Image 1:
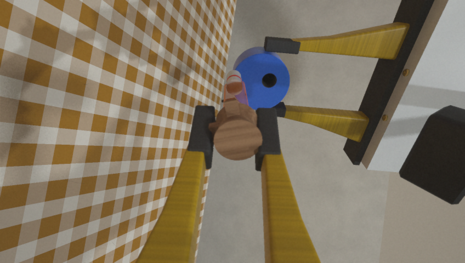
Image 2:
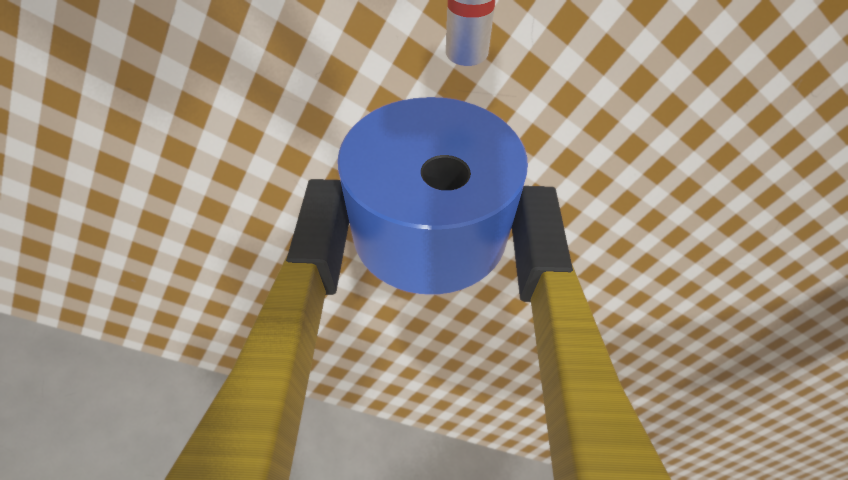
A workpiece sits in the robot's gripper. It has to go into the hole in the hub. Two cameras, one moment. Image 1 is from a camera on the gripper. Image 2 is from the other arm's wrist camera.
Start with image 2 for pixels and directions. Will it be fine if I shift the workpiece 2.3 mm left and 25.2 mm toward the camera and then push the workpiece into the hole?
Not yet. Tilt the workpiece's back end 3° away from the camera, pivoting on its tip. Then make that move, and slide it straight in.
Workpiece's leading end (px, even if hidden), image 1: (233, 77)
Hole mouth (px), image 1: (269, 80)
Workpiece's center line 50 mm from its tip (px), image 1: (236, 110)
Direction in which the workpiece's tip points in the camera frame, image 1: [-0.02, -0.51, 0.86]
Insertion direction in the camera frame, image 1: [0.03, -0.50, 0.87]
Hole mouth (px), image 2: (445, 172)
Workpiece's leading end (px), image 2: (466, 53)
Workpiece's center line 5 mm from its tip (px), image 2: (468, 32)
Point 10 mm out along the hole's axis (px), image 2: (448, 134)
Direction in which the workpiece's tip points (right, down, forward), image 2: [0.00, 0.55, 0.83]
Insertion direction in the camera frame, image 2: [-0.01, 0.59, 0.81]
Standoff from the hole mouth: 11.9 mm
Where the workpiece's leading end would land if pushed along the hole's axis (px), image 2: (462, 100)
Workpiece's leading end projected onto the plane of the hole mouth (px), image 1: (234, 72)
